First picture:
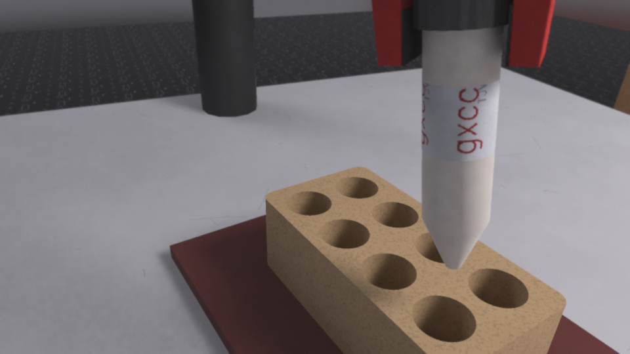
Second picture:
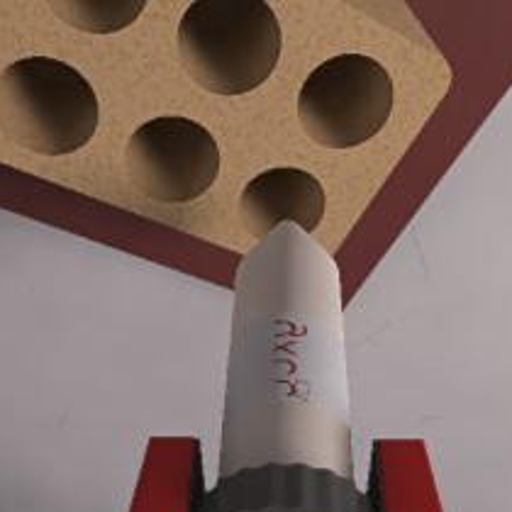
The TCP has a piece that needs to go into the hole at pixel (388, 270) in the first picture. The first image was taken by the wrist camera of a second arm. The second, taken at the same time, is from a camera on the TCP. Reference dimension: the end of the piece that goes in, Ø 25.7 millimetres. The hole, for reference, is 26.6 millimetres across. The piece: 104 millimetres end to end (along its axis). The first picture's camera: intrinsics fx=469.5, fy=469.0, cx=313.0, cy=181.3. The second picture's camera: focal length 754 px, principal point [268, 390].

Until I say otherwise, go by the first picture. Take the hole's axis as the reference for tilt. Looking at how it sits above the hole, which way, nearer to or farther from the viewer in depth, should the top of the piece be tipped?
Toward the viewer
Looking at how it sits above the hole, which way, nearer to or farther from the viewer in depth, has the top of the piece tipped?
Away from the viewer
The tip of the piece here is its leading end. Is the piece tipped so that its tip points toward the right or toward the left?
Its tip points toward the right.
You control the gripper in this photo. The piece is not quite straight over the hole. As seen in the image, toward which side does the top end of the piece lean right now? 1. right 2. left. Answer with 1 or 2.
2
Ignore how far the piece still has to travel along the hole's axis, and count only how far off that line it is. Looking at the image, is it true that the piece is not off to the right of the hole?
No
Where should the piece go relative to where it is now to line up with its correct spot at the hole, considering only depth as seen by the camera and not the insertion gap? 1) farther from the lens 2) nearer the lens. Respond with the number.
1
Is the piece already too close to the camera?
Yes
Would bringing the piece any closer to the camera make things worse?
Yes
